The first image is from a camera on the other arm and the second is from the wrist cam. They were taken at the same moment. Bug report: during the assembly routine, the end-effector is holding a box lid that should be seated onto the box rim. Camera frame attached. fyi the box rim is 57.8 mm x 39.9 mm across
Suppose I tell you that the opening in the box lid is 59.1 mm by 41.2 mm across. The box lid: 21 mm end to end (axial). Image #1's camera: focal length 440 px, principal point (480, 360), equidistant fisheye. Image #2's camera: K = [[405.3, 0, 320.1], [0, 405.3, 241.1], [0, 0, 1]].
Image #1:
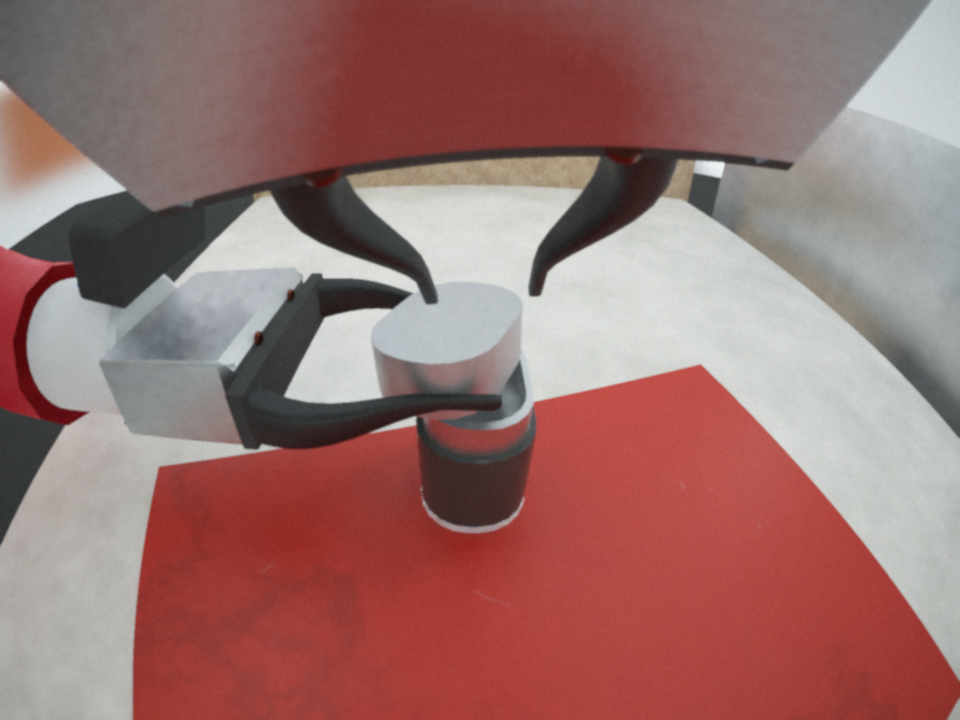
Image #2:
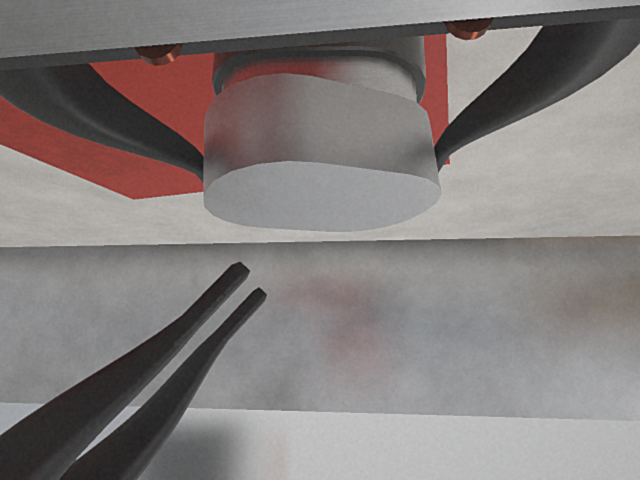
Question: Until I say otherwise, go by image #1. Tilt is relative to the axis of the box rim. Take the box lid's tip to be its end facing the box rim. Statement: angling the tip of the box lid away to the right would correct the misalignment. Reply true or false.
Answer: false
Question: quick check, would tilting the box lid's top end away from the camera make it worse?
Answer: yes
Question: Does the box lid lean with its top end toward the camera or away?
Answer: away
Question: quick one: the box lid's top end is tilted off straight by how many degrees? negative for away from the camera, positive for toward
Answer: -4°
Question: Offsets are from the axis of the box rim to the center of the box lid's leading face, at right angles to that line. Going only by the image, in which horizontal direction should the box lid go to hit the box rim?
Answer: Rightward
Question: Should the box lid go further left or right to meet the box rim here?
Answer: right
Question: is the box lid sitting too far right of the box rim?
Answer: no
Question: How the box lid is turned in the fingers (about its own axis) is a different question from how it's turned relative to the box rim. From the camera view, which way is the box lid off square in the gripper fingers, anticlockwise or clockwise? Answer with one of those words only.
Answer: clockwise
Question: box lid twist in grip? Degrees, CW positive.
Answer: +25°
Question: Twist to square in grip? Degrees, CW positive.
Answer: -25°
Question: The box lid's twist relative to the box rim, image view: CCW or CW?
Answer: CW
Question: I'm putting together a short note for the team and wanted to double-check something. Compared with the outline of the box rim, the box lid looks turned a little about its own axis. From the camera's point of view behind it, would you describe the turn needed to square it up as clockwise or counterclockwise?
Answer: Counterclockwise
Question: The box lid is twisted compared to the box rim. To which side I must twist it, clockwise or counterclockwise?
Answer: Counterclockwise
